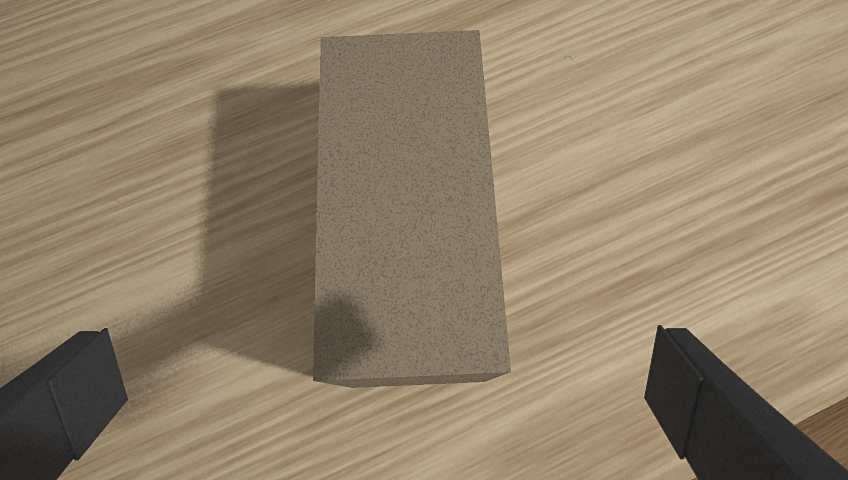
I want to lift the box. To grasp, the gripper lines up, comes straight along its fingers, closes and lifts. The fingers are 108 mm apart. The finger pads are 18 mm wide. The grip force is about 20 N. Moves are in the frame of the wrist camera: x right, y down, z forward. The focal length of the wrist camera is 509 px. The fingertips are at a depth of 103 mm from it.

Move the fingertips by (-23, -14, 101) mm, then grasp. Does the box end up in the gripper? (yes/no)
no

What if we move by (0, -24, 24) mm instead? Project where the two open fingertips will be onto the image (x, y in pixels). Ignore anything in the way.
(175, 244) and (607, 241)

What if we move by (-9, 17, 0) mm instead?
(73, 446) and (604, 444)

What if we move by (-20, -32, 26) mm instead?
(102, 212) and (526, 208)

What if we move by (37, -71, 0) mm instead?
(298, 16) and (832, 8)
